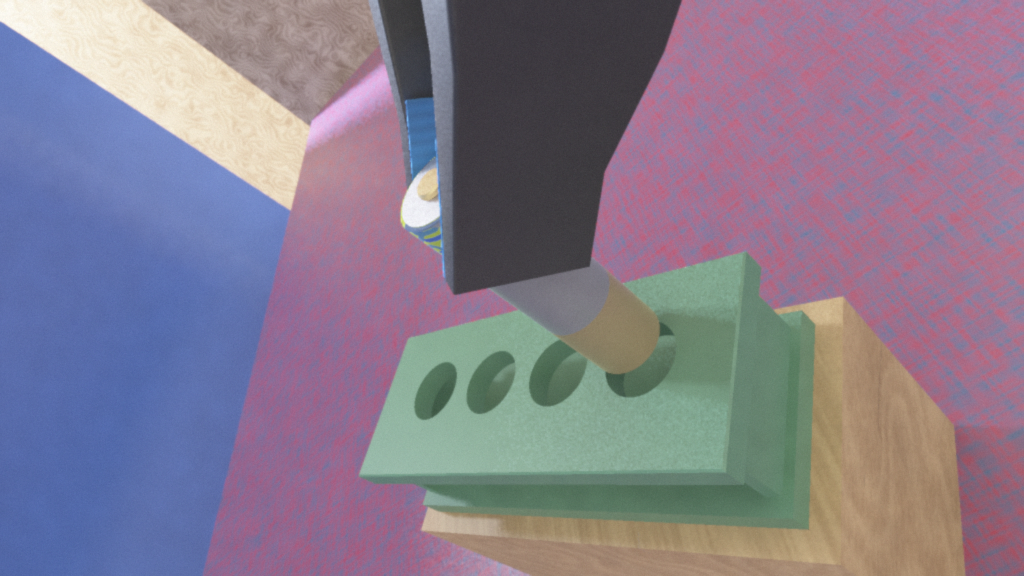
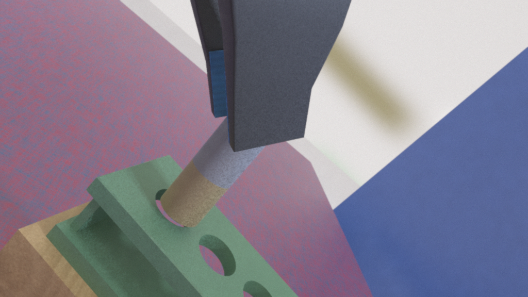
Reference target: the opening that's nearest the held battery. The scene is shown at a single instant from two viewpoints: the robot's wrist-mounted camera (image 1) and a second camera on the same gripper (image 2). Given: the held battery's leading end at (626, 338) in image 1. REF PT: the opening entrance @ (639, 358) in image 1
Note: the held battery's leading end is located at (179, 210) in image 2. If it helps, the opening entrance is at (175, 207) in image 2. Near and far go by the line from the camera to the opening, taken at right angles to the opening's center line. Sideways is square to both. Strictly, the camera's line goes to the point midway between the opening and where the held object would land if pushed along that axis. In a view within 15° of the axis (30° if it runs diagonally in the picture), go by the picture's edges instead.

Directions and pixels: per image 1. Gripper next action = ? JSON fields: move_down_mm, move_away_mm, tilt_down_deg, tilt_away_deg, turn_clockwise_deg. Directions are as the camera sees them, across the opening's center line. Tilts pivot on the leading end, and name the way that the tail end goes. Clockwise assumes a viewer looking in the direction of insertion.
{"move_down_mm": 1.4, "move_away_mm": -3.5, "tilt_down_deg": 0, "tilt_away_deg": 6, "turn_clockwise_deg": 0}
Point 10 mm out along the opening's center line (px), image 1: (605, 332)
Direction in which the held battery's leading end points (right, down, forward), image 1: [0.63, 0.47, 0.62]
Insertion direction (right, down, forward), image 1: [0.68, 0.50, 0.53]
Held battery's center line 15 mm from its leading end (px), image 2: (208, 176)
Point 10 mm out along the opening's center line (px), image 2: (195, 187)
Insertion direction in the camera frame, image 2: [-0.69, 0.67, 0.27]
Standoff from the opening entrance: 2.3 mm
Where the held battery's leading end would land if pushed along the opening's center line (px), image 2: (174, 215)
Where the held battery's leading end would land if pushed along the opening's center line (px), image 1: (633, 344)

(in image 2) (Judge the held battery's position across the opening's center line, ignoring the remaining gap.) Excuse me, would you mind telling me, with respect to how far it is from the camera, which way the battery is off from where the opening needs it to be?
Too near the camera

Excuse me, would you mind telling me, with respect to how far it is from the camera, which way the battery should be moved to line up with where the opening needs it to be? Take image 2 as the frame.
Farther from the camera

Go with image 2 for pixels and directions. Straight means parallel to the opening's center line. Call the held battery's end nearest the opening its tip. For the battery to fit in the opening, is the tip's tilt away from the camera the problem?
No

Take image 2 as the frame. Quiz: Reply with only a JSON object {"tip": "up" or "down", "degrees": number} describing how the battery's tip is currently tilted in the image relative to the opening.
{"tip": "down", "degrees": 5}

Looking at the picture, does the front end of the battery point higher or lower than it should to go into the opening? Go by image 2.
lower

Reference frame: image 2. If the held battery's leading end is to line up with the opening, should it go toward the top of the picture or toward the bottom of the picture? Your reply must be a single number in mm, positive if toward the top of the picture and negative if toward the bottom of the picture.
1.6

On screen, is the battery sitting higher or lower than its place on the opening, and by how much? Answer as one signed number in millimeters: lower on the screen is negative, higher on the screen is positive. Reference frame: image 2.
-1.6 mm
